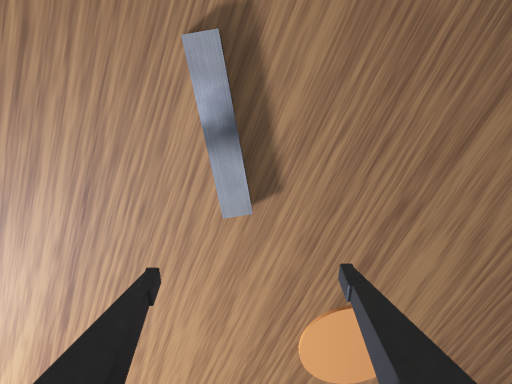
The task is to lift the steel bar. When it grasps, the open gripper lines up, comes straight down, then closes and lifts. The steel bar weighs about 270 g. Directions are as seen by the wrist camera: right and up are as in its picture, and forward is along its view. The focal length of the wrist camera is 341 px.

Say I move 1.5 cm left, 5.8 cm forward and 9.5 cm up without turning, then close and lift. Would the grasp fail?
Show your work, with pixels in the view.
Open fingertips: (162, 99) and (292, 98)
Their height above the table: 0.8 cm
Way in: clear.
The fingers overlap it by 0.6 cm from their tips.
Width at the pads: 2.1 cm
Once gripped, the pads press on it head-on.
Weight: about 270 g
Center of mass: (221, 131), 2.1 cm horizontally from the middle of where it's gripped
The pads can hold that.
Answer: No.

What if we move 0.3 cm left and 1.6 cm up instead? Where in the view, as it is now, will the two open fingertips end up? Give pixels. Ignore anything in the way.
(153, 240) and (331, 237)

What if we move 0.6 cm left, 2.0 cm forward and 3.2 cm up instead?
(159, 202) and (317, 199)

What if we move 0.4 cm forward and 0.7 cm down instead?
(163, 287) and (336, 283)

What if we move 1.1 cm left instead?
(136, 275) and (315, 271)

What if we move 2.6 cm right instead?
(218, 274) and (396, 270)

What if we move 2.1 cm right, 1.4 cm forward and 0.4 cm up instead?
(210, 259) and (373, 256)

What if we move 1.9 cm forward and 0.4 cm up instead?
(170, 257) and (329, 254)
